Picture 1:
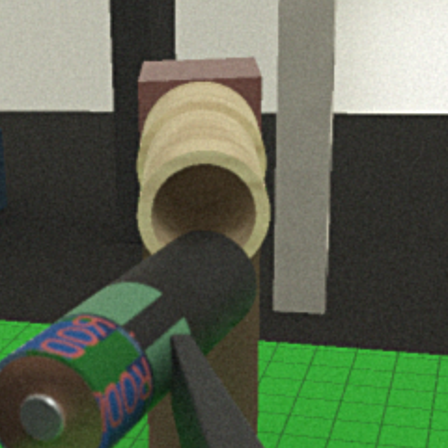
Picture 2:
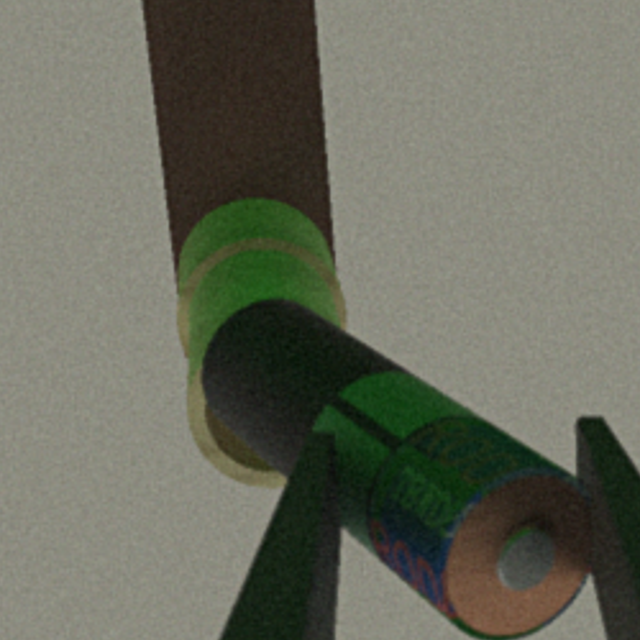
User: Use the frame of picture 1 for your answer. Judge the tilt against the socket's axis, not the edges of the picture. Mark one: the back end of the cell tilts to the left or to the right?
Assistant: left
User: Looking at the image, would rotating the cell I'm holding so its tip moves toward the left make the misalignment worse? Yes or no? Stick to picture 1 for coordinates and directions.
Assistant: No
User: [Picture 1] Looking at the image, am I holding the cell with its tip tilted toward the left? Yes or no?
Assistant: No
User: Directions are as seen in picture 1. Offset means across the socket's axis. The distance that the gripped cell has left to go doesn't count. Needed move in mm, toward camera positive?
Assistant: 11 mm
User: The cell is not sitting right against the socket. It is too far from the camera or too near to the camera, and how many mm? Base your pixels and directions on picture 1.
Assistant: Too far from the camera, by 11 mm.
